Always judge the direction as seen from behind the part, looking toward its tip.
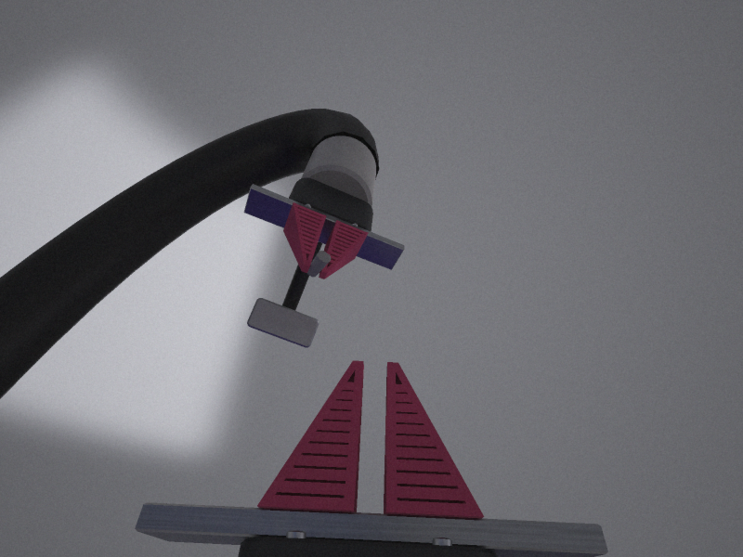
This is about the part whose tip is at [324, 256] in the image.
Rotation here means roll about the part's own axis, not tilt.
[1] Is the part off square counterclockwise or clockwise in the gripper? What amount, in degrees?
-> counterclockwise, 15.7°
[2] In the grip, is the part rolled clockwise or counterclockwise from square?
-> counterclockwise
